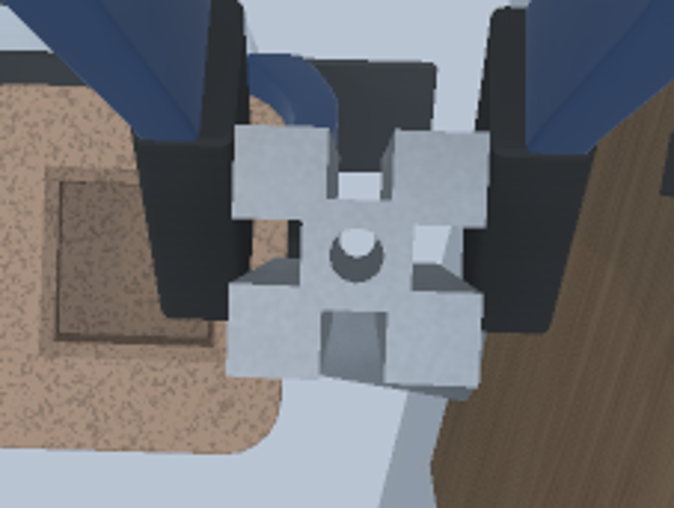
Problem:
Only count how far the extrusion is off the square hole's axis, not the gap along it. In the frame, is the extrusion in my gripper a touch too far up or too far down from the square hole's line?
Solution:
up
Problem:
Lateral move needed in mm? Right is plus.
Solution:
-27 mm
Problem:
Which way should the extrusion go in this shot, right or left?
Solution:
It should go left.
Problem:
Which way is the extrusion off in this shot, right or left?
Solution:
It's off to the right.
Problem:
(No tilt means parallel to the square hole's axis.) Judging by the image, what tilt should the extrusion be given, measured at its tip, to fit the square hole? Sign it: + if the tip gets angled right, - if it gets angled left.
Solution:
-7°
